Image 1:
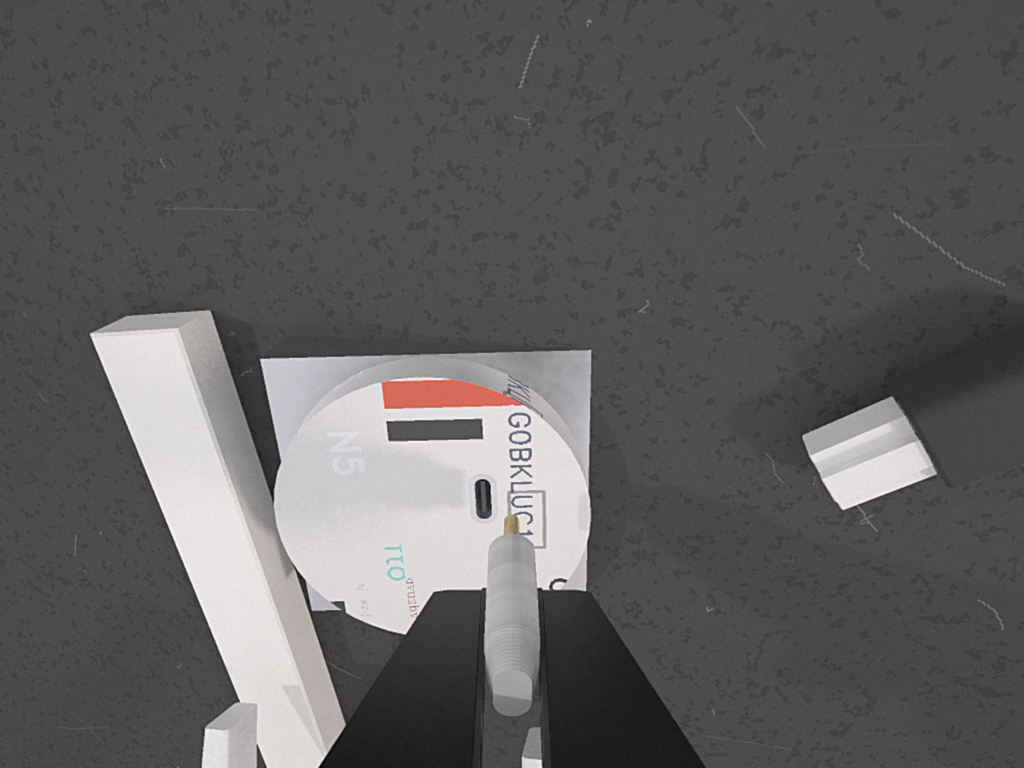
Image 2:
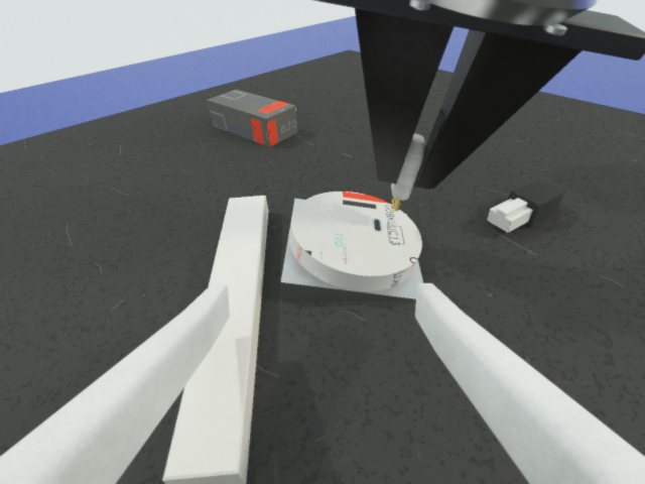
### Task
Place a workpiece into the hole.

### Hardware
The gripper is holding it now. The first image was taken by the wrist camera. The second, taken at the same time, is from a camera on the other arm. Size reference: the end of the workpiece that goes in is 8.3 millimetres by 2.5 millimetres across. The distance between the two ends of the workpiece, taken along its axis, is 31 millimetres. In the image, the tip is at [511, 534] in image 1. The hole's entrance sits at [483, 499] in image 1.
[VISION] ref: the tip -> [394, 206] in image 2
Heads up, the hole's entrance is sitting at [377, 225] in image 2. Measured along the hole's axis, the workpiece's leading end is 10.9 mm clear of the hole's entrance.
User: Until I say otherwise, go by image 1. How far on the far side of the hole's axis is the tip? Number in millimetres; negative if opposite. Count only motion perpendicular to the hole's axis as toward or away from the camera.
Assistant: -0.8
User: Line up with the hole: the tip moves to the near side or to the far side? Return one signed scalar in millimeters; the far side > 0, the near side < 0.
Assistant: +0.8
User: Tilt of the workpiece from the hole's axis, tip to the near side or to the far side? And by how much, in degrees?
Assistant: 0.3° to the far side
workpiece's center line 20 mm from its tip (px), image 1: [512, 625]
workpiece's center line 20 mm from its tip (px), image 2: [409, 164]
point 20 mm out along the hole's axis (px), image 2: [389, 187]
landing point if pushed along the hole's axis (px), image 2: [388, 225]
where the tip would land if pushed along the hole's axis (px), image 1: [511, 496]
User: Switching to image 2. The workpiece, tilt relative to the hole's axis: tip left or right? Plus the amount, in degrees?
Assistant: 0.3° left
